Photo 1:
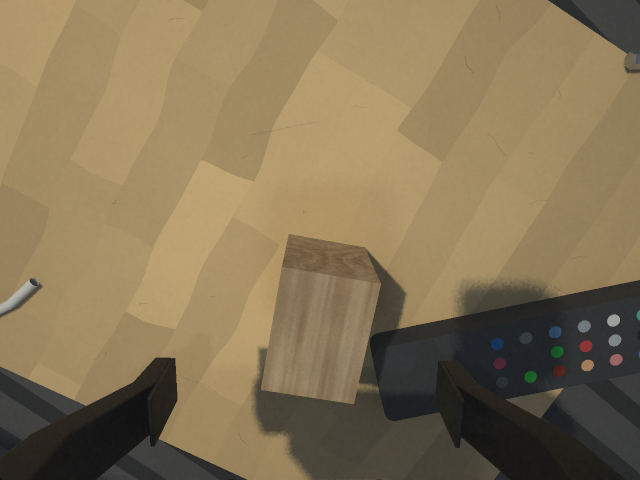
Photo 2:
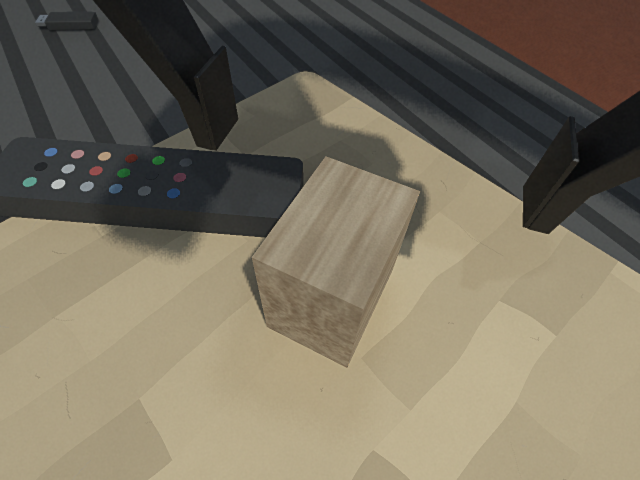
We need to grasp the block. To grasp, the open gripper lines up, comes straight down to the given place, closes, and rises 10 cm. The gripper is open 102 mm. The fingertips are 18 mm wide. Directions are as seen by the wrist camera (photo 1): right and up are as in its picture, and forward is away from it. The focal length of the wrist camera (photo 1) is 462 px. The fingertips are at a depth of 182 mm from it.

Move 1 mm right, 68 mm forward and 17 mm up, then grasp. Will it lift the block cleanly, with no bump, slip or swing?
Yes

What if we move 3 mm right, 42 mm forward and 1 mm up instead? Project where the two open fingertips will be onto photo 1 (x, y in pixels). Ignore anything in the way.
[210, 349] and [420, 351]

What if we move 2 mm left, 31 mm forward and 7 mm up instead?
[194, 343] and [416, 345]

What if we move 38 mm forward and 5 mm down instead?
[201, 366] and [416, 368]

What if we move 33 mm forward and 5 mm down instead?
[199, 367] and [418, 369]

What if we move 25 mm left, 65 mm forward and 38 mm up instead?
[167, 271] and [358, 273]
